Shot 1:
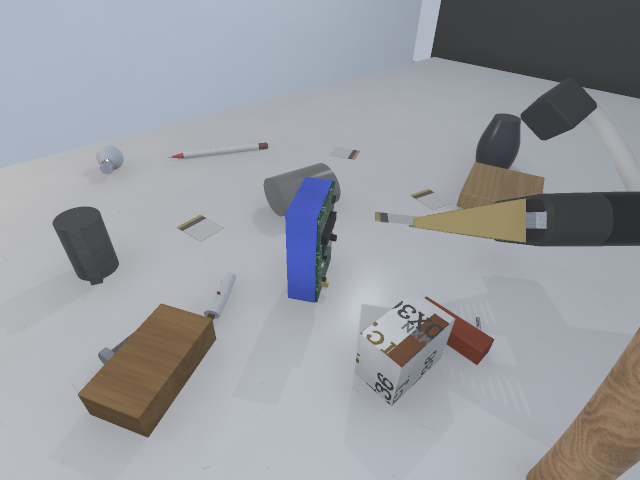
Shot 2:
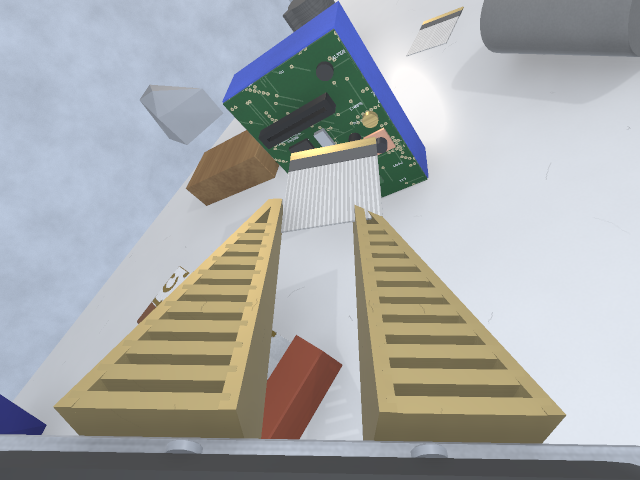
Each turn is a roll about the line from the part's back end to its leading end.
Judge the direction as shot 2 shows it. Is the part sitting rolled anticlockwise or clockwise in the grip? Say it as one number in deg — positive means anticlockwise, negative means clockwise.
+14.6
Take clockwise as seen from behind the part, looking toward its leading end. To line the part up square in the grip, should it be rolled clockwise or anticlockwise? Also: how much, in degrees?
clockwise, 14.6°
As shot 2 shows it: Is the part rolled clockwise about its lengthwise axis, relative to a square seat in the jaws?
no
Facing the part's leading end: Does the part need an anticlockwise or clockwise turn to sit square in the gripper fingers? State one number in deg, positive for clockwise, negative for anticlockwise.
-14.6
